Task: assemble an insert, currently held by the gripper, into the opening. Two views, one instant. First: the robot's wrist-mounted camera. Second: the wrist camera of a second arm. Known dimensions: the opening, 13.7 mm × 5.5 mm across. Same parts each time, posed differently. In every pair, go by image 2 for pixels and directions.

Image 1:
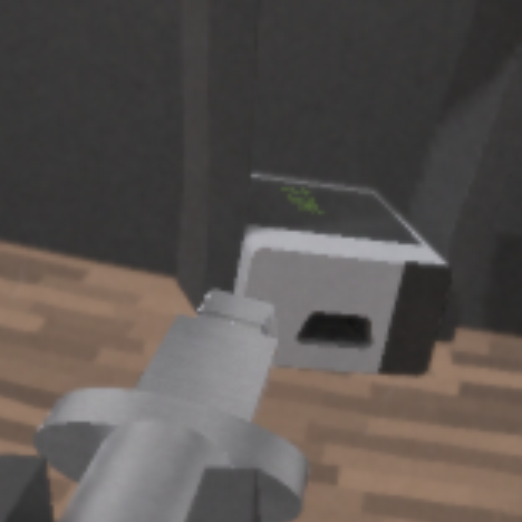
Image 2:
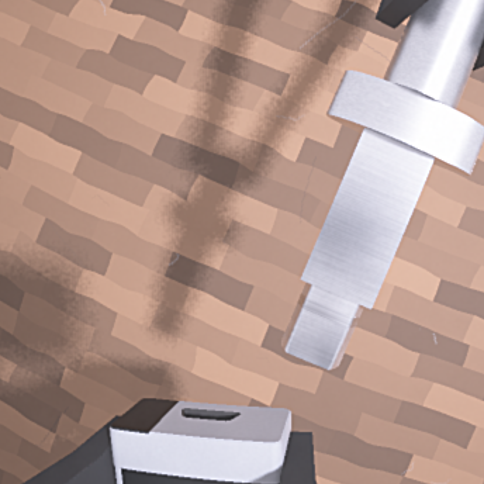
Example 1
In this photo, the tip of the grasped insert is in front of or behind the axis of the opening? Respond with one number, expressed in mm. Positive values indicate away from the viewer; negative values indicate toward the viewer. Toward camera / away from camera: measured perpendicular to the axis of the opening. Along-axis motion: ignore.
-13
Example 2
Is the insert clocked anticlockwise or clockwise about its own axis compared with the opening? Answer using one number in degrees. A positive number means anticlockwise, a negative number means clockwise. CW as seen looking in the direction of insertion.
0
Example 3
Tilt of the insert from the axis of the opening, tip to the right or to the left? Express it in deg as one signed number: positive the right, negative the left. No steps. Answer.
-21
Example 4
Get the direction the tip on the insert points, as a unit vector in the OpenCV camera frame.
[-0.39, 0.92, -0.05]

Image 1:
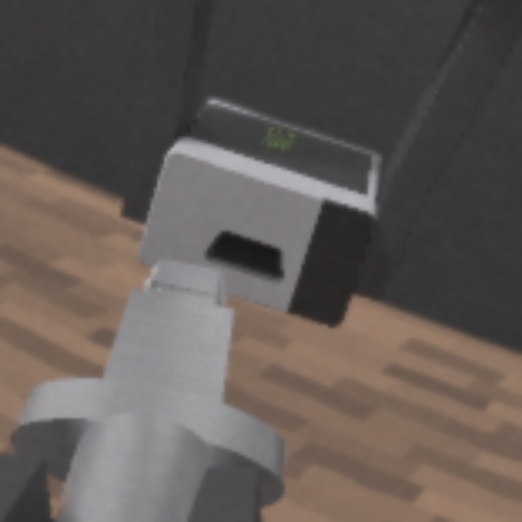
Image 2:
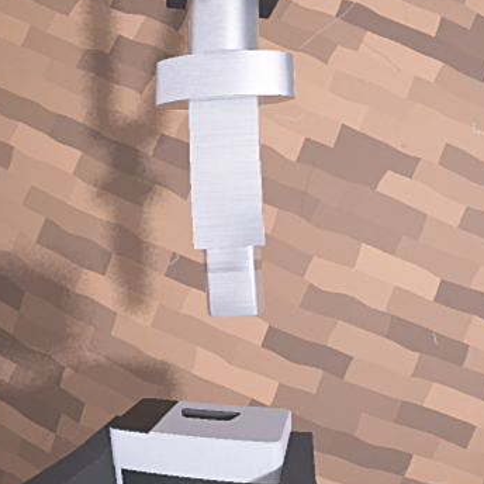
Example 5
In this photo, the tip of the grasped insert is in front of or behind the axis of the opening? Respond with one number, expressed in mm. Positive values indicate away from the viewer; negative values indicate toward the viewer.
-4
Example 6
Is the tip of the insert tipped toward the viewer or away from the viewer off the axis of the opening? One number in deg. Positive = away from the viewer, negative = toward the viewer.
-3
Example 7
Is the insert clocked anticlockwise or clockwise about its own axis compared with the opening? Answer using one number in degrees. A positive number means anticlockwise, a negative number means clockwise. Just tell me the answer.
6
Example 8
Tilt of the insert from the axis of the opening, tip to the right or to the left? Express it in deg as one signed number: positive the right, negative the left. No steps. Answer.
5
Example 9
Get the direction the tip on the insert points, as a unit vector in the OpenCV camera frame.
[0.07, 1.00, -0.07]
